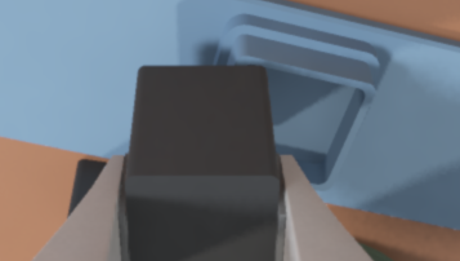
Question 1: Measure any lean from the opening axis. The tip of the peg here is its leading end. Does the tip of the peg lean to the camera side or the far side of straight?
It leans to the far side, by 2°.
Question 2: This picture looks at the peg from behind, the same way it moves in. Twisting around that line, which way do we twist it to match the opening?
Clockwise.
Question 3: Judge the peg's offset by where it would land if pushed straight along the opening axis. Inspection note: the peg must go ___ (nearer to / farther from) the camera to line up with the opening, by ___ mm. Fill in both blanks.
Farther from, 5.1 mm
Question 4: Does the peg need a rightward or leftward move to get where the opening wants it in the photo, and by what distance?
Rightward, 16.4 mm
